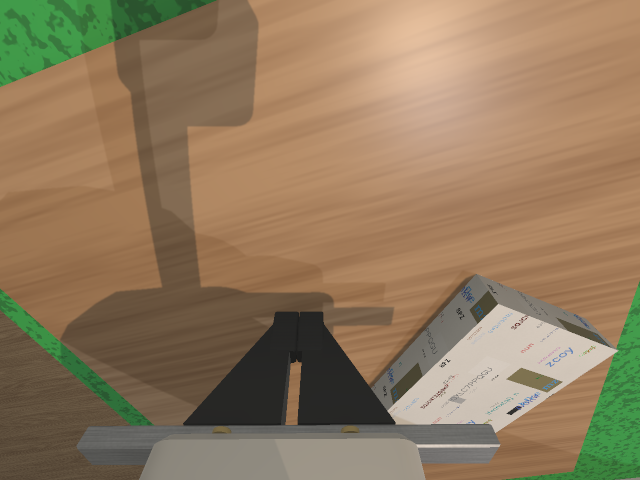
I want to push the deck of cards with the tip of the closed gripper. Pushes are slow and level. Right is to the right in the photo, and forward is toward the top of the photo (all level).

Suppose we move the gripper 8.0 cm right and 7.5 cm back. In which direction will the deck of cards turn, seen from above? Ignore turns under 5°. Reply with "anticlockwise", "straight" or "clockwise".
anticlockwise

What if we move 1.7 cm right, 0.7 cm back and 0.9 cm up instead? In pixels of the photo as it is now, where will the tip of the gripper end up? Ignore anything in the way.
(339, 345)

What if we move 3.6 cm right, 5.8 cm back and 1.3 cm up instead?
(375, 418)

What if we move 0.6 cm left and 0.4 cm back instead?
(286, 323)
